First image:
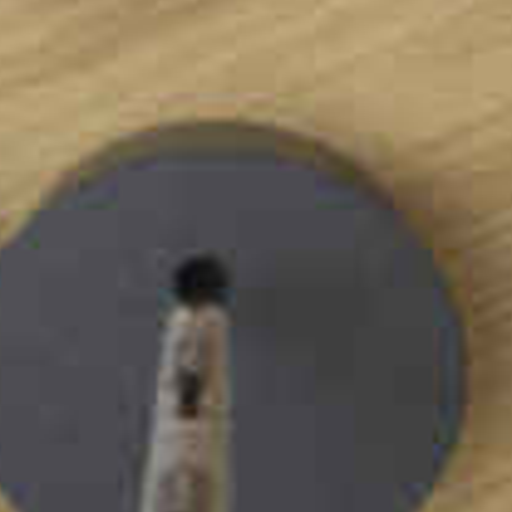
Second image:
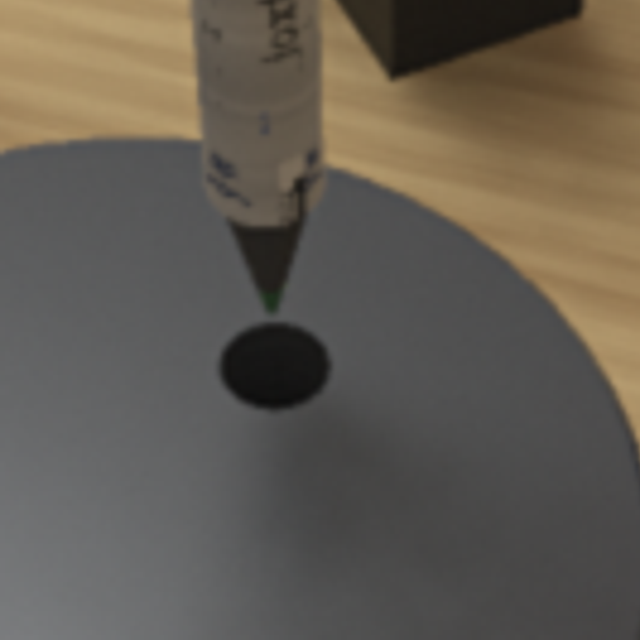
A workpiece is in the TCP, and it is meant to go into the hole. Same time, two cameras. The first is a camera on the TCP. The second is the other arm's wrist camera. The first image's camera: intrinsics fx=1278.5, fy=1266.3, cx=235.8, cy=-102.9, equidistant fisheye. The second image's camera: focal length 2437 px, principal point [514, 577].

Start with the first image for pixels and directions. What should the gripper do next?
It's lined up and straight, so push it straight in.
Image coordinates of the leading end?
[199, 296]
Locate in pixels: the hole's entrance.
[201, 283]
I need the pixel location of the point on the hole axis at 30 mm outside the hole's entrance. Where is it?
[197, 330]
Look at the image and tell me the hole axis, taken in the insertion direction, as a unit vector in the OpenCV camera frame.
[0.00, 0.00, 1.00]
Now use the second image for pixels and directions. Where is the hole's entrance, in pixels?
[274, 365]
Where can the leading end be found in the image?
[271, 311]
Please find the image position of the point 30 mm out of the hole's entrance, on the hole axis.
[264, 171]
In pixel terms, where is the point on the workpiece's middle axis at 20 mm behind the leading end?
[264, 179]
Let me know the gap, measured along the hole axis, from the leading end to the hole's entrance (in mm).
9 mm
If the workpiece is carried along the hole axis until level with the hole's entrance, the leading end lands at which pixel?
[274, 366]
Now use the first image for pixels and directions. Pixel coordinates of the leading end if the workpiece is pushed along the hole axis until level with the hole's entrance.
[201, 283]
